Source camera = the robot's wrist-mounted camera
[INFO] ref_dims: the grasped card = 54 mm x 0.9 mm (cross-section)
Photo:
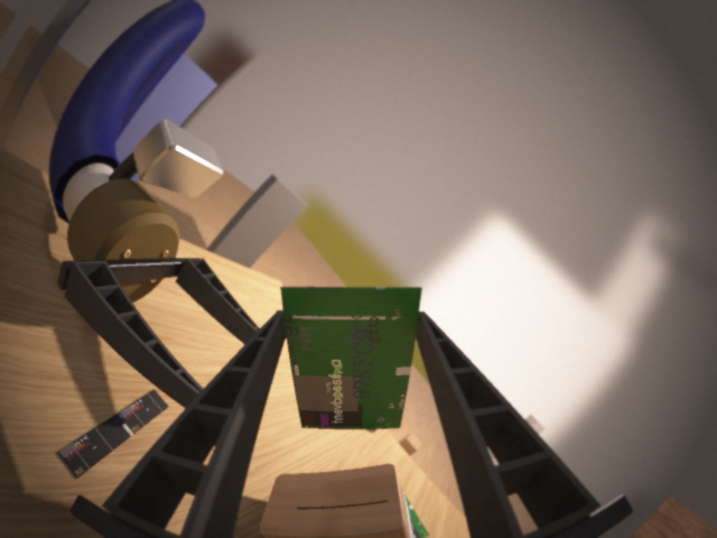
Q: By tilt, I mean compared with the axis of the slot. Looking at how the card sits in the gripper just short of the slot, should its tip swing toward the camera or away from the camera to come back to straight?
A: Its tip should swing 18° toward the camera.

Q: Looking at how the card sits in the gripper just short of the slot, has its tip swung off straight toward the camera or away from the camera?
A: Its tip has swung 18° away from the camera.

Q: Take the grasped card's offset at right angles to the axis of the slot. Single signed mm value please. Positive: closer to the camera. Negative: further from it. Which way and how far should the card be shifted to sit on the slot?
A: 15

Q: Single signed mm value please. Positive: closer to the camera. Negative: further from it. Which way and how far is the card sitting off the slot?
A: -15

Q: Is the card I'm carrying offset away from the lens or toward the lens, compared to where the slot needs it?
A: It's offset away from the lens.

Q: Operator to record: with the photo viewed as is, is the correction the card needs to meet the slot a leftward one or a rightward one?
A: Leftward

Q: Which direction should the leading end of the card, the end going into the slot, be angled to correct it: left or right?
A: right

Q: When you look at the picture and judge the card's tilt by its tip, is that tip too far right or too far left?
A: The tip is too far left.

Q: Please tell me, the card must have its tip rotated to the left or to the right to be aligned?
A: To the right.
